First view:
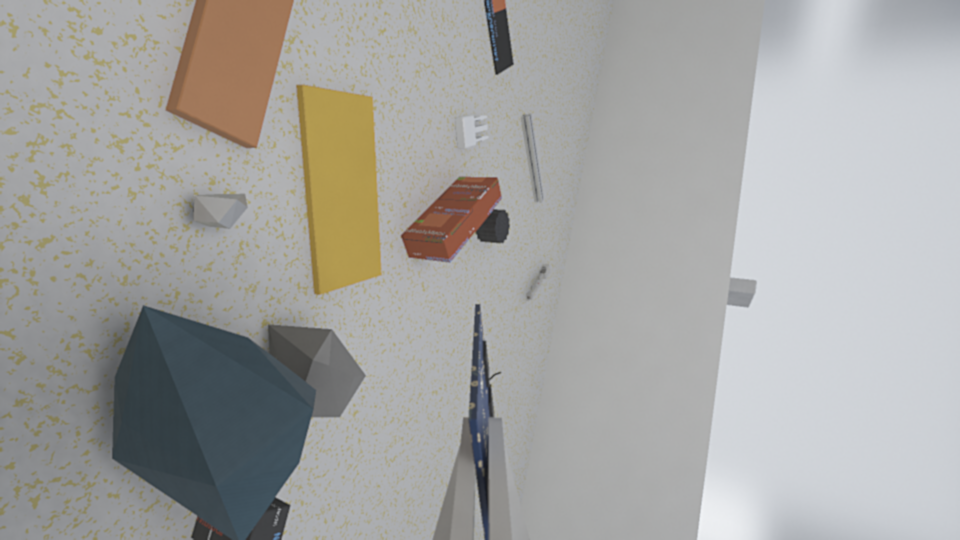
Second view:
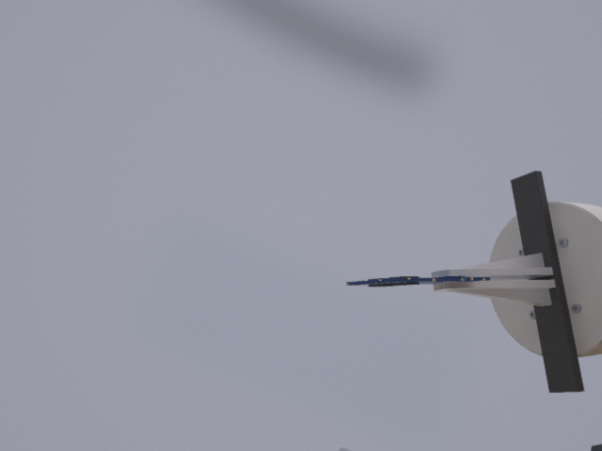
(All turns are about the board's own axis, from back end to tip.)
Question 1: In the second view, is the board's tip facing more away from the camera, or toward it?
toward
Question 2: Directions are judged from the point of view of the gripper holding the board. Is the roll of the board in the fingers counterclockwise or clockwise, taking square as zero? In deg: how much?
7° counterclockwise
